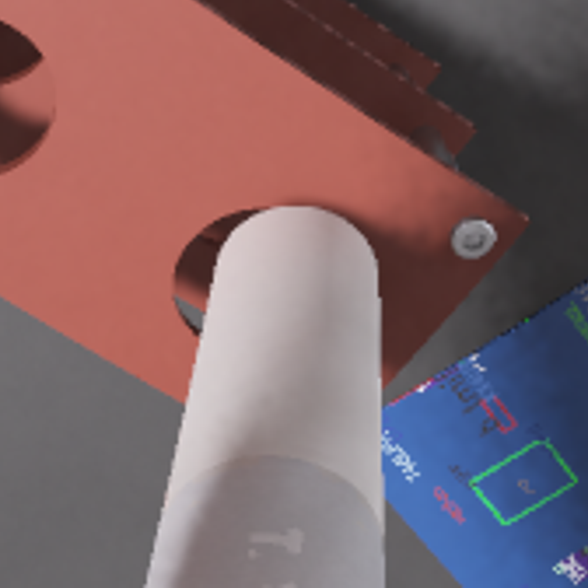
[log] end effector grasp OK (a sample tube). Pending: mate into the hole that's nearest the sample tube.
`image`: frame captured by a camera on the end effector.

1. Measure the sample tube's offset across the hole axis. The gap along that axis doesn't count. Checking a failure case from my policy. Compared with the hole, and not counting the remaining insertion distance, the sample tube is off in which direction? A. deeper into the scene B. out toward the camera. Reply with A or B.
B
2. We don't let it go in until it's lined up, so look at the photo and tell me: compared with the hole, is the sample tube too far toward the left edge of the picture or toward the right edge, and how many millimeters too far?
Toward the right edge, 5 mm
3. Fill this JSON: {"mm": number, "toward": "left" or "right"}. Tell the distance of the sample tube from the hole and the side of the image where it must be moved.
{"mm": 5, "toward": "left"}
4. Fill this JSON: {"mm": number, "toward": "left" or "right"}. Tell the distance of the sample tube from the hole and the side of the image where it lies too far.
{"mm": 5, "toward": "right"}
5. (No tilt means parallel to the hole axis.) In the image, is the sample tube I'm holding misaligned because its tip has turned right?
Yes
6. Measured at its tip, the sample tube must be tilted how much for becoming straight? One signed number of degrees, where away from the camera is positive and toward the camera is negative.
-6.3°
